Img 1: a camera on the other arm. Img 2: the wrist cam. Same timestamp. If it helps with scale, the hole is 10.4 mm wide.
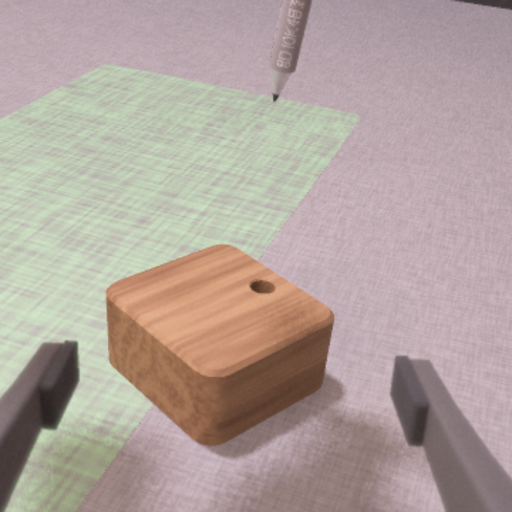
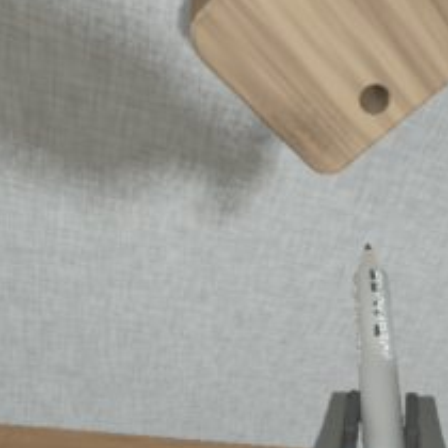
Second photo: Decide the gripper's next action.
Tilt the grasped component's tail end 7 deg right and 4 deg closer to the camera, pivoting on its leading end. Shift the grasped component 14 mm right and 9 mm farther from the camera. Then push it straight in.
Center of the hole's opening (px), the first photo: [263, 286]
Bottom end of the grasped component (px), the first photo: [274, 101]
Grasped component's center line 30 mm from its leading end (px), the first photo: [295, 6]
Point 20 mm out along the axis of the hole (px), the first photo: [267, 243]
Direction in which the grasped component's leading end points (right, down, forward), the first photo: [-0.19, 0.71, 0.68]
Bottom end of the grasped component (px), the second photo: [367, 244]
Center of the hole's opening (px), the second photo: [375, 100]
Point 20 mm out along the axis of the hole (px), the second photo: [385, 131]
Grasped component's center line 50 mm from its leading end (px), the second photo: [381, 417]
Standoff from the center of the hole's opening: 82 mm
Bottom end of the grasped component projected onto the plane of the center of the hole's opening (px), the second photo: [327, 89]
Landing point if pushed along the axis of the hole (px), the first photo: [254, 307]
